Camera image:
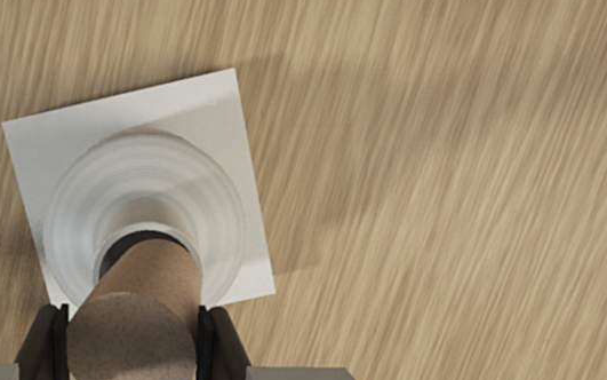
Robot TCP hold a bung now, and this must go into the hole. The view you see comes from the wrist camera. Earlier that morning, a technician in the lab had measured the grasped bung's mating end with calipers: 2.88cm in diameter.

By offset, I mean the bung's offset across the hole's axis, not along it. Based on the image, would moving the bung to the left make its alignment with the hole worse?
No

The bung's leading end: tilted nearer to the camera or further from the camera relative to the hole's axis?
Nearer

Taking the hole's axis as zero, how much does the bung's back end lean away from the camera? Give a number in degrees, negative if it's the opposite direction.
5.6

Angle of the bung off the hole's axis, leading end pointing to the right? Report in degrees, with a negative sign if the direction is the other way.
11.7
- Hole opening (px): [147, 278]
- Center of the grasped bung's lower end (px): [158, 279]
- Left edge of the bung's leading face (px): [117, 280]
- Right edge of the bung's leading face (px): [201, 278]
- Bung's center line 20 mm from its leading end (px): [146, 309]
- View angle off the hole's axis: 16.4°
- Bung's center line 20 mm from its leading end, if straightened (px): [161, 301]
